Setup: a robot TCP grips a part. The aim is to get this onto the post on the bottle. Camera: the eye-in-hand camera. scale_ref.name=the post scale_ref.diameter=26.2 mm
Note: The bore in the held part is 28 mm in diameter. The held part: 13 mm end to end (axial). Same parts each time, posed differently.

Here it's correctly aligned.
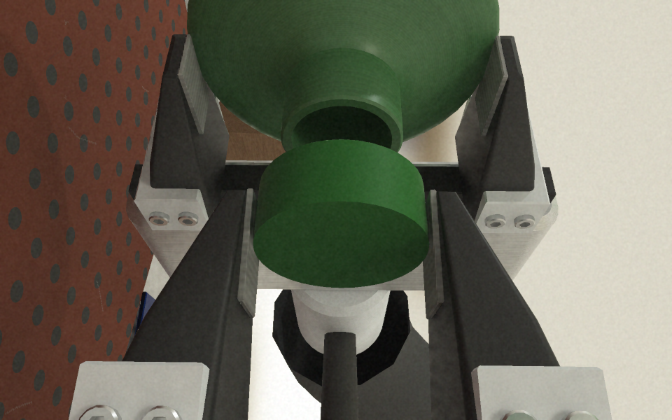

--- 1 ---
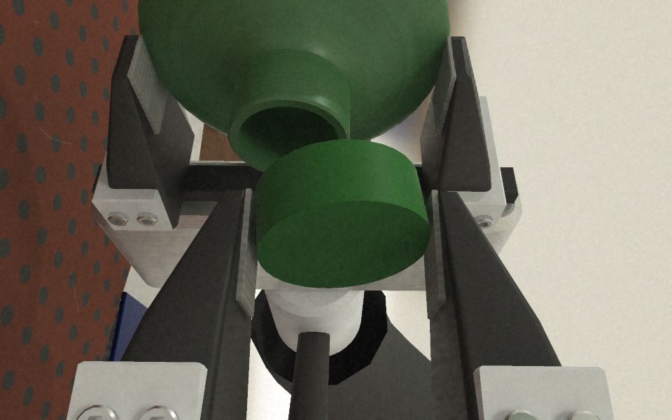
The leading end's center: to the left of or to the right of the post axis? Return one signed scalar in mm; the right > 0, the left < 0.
10.5
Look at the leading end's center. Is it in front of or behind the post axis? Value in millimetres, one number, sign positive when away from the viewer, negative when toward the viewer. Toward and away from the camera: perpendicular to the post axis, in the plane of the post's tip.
-1.0
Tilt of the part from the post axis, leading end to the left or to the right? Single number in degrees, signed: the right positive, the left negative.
-7
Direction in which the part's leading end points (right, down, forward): [-0.10, -0.83, 0.54]

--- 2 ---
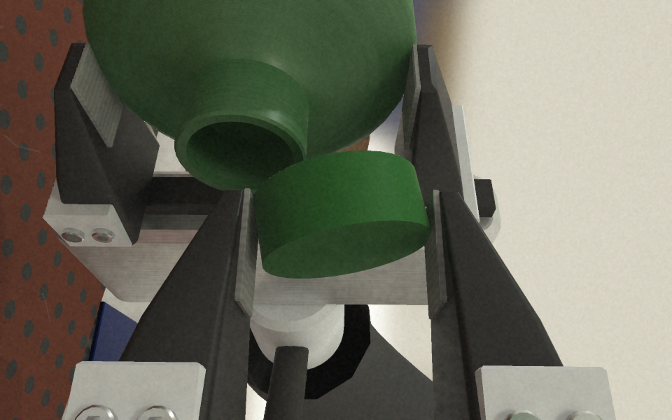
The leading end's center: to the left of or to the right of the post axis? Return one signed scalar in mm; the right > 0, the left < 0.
19.2
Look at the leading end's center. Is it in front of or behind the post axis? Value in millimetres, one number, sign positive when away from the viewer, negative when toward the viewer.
0.4
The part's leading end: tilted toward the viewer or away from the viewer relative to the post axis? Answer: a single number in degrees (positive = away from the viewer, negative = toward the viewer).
-11
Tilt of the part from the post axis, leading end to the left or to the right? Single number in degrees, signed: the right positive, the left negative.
-13
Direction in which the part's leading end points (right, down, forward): [-0.18, -0.92, 0.35]
